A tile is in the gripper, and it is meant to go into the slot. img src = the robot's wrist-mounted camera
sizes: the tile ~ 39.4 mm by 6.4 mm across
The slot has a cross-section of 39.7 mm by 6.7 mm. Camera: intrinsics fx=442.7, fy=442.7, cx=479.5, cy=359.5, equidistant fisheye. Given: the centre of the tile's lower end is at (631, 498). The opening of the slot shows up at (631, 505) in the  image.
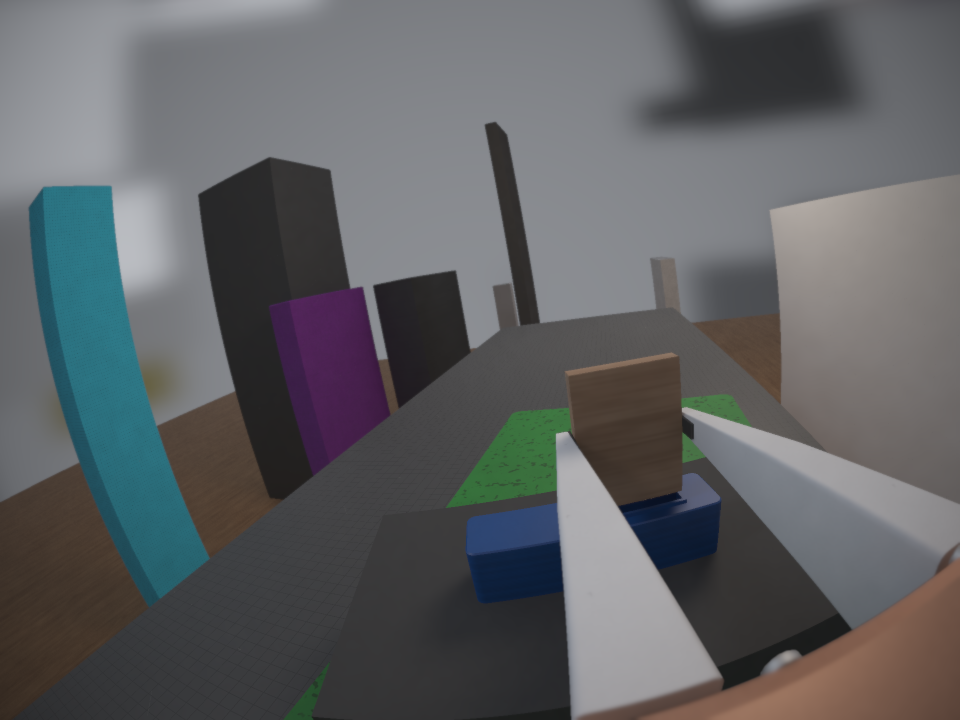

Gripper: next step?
It's lined up and straight, so guide it straight in.

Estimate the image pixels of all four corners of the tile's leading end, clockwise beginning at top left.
(579, 505), (675, 483), (682, 490), (582, 513)

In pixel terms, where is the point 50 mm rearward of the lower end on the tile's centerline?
(623, 370)

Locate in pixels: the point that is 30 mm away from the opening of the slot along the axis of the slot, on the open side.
(628, 434)

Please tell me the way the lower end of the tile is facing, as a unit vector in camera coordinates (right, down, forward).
[0.17, 0.97, 0.20]

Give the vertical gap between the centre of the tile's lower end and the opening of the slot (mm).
3.2 mm

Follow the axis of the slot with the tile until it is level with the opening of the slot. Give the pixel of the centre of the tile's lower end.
(631, 505)

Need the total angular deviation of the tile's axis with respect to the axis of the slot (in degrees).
0°
